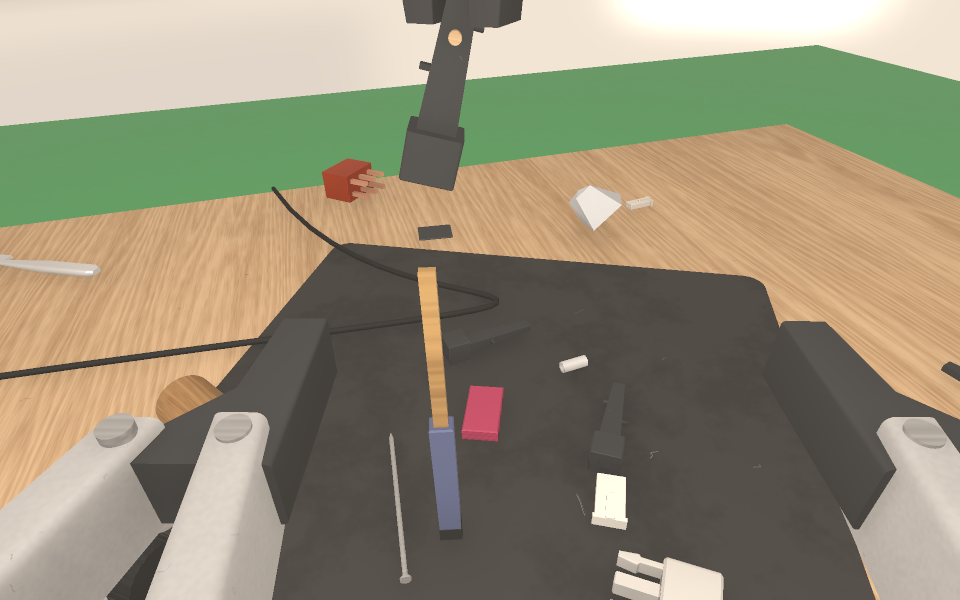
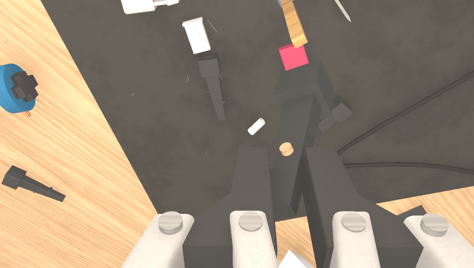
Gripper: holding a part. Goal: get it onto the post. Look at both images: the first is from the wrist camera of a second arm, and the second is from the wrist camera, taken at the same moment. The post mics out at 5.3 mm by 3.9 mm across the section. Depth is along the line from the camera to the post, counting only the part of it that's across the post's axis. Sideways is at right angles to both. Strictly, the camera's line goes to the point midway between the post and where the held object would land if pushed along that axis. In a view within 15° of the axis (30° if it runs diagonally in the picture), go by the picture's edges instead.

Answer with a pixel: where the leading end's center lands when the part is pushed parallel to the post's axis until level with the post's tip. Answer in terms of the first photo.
(434, 264)
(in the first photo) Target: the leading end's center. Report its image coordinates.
(427, 176)
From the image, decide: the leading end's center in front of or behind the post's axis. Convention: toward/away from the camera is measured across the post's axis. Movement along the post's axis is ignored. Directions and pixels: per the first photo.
Behind
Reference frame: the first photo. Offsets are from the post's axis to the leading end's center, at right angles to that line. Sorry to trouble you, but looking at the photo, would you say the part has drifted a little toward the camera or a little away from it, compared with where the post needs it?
away
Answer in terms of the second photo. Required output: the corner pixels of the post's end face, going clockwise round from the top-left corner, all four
(291, 40), (303, 33), (307, 42), (295, 48)
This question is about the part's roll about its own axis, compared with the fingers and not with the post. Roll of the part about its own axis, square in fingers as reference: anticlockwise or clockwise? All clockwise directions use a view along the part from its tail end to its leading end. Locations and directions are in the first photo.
Anticlockwise
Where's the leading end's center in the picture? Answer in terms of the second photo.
(306, 82)
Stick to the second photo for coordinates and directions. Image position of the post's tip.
(299, 41)
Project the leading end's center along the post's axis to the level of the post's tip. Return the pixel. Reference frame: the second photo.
(297, 50)
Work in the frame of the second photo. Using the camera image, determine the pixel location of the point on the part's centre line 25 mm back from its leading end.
(297, 130)
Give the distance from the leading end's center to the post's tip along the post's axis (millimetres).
28.2
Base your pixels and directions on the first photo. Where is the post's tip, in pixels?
(426, 270)
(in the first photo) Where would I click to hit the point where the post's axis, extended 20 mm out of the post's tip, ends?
(420, 209)
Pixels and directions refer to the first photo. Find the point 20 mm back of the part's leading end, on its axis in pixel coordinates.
(441, 103)
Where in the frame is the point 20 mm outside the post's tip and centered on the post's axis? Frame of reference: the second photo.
(306, 61)
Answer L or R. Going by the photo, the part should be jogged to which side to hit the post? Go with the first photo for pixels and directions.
L
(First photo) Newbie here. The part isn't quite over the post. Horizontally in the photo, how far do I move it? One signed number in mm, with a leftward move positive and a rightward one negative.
+2.5 mm
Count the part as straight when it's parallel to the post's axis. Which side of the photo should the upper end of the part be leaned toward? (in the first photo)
The left.
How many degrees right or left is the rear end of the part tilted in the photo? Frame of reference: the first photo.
15° right.
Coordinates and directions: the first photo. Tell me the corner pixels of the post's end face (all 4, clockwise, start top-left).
(418, 267), (435, 266), (435, 273), (417, 274)
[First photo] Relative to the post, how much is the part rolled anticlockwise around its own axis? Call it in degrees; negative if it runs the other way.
-2
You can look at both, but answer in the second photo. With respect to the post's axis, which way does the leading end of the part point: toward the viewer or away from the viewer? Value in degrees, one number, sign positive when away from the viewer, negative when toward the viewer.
-3
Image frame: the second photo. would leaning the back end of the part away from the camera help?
no
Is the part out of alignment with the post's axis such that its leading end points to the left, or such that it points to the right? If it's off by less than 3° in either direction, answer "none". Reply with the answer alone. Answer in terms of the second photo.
Right
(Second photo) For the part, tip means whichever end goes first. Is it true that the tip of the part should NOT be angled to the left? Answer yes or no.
no
